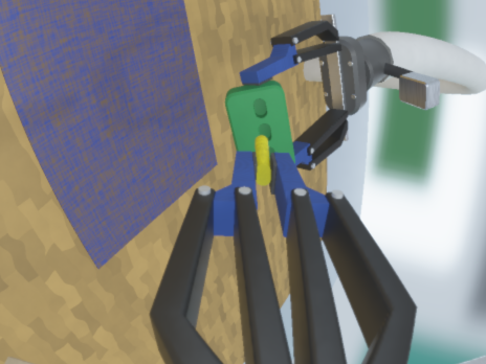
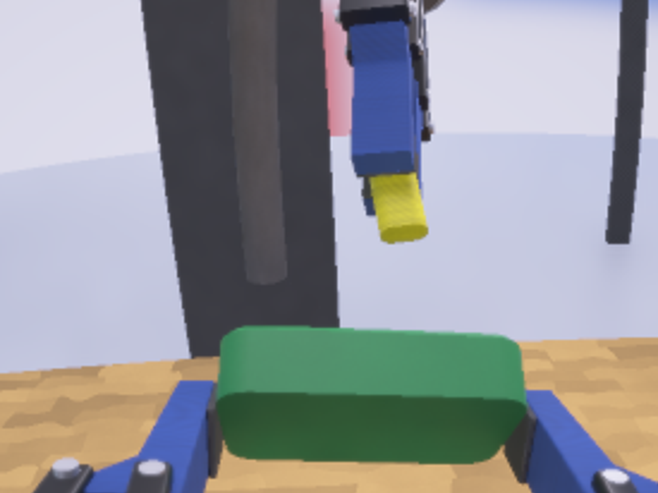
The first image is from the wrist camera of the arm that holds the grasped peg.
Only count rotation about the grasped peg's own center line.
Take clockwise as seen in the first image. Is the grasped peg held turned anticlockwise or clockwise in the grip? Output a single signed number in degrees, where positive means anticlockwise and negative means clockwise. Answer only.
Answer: +5

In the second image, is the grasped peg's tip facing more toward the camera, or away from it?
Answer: Toward

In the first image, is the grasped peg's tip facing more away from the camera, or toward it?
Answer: Away

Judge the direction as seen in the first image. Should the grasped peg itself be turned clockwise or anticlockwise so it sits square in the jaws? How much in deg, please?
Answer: Clockwise, 5 degrees

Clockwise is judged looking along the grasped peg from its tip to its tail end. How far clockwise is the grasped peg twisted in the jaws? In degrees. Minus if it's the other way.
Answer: +5
